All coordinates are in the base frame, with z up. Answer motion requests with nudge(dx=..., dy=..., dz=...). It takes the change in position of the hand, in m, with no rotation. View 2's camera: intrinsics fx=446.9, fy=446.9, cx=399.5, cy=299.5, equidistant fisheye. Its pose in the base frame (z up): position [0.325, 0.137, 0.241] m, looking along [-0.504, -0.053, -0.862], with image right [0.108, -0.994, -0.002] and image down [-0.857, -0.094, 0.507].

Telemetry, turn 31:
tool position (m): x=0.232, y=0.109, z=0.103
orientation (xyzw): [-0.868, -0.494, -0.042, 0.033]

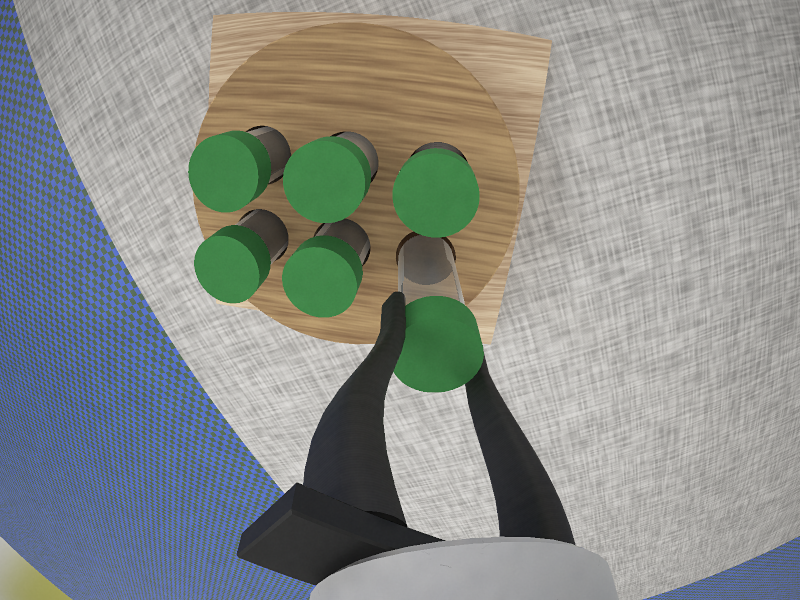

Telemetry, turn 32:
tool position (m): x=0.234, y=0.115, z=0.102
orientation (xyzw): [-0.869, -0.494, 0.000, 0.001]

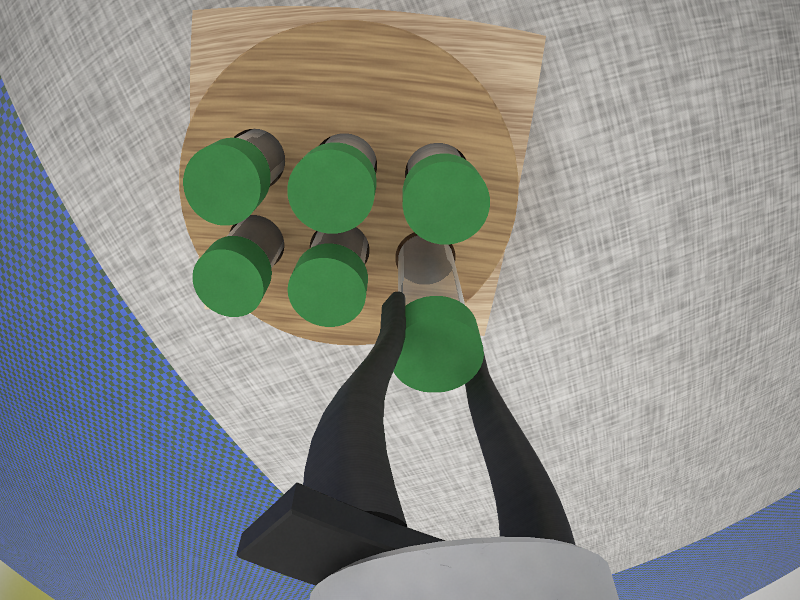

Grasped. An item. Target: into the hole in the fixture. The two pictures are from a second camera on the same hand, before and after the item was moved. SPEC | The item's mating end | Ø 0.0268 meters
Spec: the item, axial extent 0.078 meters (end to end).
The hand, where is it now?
x=0.234, y=0.115, z=0.102
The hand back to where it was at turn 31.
nudge(dx=-0.002, dy=-0.006, dz=0.001)
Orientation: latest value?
[-0.869, -0.494, 0.000, 0.001]
